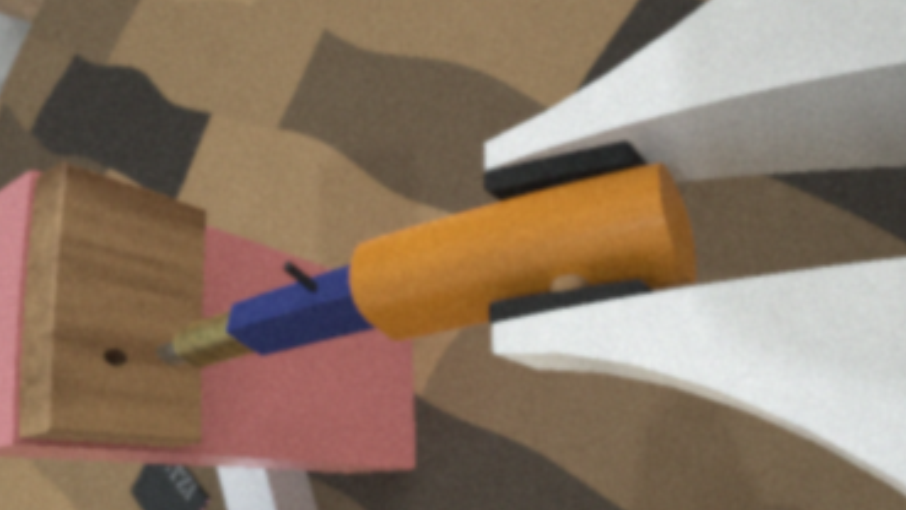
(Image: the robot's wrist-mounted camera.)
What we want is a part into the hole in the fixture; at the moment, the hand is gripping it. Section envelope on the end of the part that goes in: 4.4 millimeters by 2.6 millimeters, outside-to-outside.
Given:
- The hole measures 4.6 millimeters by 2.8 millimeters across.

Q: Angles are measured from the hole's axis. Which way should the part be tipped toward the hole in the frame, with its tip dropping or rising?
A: rising

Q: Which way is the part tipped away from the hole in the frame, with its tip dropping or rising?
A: dropping

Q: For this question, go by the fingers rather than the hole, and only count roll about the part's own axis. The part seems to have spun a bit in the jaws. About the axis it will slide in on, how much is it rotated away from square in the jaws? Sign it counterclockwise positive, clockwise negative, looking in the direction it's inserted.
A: -19°

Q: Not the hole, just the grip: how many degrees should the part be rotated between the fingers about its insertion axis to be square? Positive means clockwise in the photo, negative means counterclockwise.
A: -19°

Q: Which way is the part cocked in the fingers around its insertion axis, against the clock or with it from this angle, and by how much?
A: With the clock, 19°

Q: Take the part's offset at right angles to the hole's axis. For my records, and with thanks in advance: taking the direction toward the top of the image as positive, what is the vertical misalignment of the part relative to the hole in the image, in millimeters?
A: -1.7 mm

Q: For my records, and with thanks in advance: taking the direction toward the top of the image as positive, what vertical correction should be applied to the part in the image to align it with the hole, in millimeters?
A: +1.7 mm

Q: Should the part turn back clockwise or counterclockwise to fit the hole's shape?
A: counterclockwise

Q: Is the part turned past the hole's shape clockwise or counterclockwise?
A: clockwise
